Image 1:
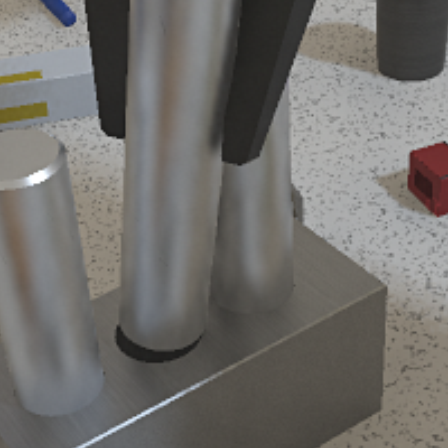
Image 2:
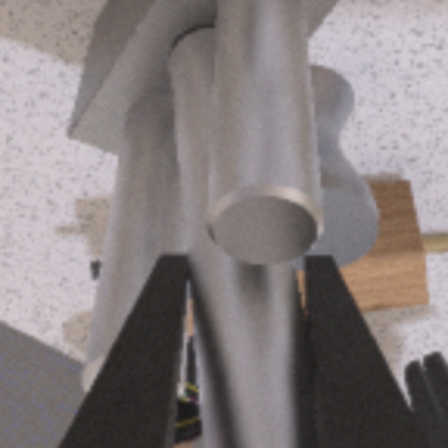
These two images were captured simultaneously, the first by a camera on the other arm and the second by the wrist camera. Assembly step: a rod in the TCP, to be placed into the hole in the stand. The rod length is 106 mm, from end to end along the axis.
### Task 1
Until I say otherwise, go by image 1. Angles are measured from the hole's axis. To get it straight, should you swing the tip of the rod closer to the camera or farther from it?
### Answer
closer
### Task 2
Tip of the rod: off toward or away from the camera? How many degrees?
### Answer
Away, 5.5°
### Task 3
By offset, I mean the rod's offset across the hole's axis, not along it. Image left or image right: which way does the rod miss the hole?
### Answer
Image right
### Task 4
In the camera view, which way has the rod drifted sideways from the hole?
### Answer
To the right
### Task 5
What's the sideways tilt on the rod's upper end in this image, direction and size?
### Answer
Right, 7.5°
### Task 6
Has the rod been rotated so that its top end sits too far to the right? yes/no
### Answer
yes
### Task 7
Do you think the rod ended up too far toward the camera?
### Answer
No
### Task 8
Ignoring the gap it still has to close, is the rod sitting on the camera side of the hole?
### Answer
No
